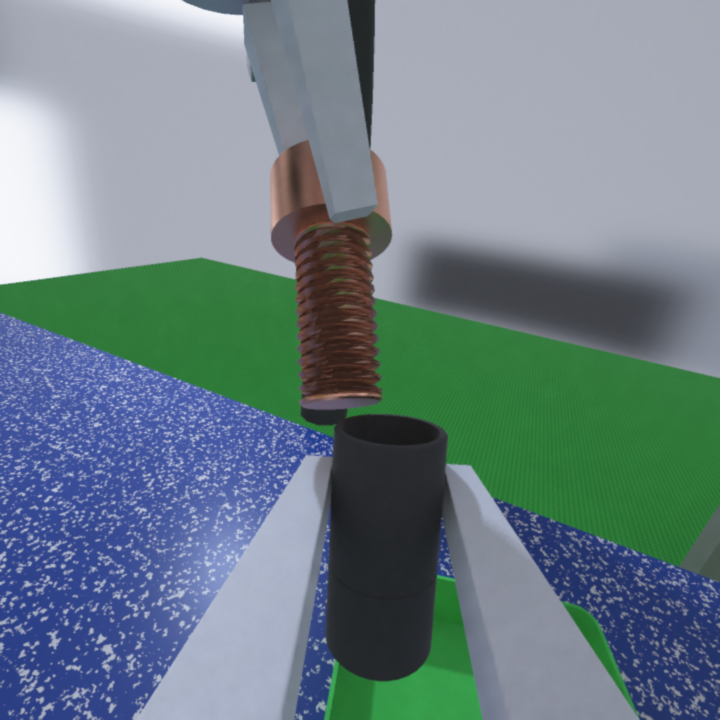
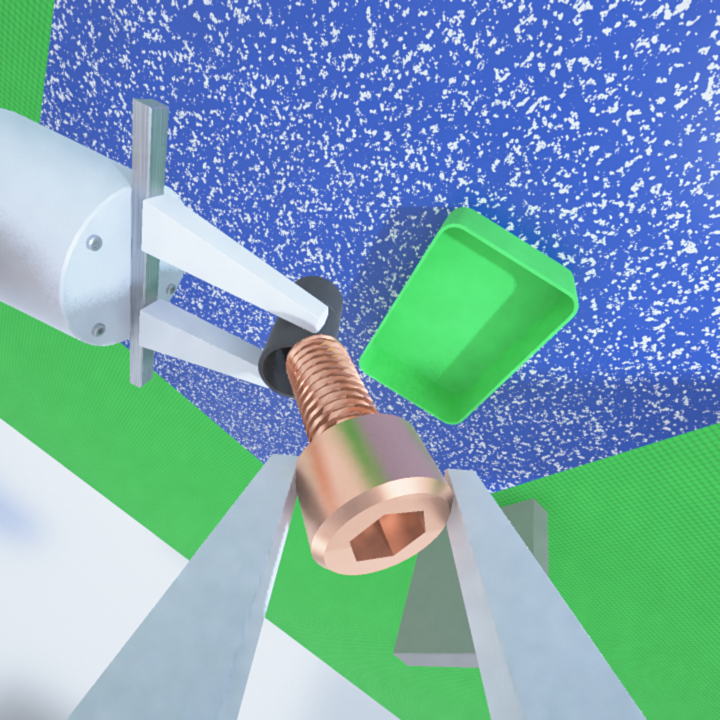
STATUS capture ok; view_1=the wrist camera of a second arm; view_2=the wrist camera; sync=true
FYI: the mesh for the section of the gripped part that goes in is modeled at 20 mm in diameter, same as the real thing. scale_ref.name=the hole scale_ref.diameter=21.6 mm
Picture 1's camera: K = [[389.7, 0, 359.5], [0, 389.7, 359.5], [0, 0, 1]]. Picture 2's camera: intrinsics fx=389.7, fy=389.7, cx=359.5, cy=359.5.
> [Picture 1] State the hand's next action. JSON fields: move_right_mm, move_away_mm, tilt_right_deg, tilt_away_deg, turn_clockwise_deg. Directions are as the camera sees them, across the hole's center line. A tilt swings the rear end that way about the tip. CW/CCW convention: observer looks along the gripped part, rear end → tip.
{"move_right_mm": 11.3, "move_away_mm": -5.1, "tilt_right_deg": 7, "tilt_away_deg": -21, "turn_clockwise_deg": 0}
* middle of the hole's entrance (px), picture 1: (390, 428)
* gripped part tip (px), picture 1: (341, 404)
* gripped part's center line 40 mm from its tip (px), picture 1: (332, 248)
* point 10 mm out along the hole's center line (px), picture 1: (393, 383)
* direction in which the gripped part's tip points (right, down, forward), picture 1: [0.07, 0.97, -0.23]
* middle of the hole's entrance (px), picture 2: (294, 372)
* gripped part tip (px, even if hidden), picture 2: (315, 359)
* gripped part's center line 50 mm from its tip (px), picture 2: (369, 488)
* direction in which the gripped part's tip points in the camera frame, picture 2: [-0.32, -0.58, 0.75]
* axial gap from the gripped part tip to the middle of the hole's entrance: 0.004 m
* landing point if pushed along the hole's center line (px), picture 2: (317, 352)
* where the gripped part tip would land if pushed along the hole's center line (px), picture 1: (341, 419)
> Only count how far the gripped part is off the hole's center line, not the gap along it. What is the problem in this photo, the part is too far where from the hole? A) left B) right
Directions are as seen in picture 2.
B
